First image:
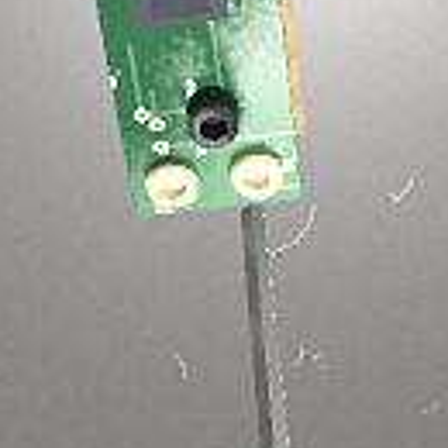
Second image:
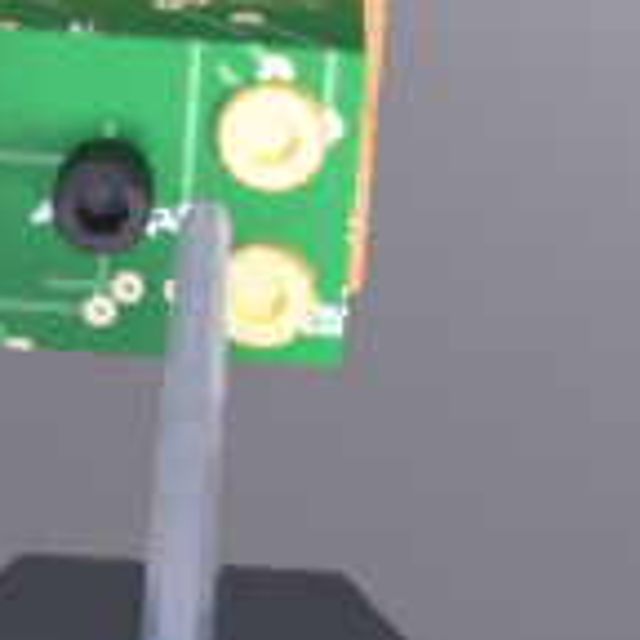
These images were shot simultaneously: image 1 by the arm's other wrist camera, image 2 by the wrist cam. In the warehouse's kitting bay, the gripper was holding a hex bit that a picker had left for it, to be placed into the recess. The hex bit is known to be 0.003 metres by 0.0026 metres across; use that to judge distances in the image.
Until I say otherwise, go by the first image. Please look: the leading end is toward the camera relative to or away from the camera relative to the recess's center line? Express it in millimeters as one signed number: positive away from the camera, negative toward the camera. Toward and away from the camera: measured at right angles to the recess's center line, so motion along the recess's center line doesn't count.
6.0
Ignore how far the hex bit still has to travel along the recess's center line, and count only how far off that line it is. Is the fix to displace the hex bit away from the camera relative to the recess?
No
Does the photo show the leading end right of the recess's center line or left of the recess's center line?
Right
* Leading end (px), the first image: [252, 212]
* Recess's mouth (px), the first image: [213, 129]
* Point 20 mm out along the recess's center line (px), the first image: [219, 236]
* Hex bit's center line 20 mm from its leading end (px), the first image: [263, 331]
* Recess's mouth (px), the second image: [102, 211]
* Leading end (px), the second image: [204, 219]
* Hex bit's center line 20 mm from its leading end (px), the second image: [194, 367]
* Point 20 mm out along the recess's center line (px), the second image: [79, 349]
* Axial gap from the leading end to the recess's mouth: 8.8 mm
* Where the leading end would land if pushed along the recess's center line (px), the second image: [208, 164]
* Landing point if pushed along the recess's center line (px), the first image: [248, 168]
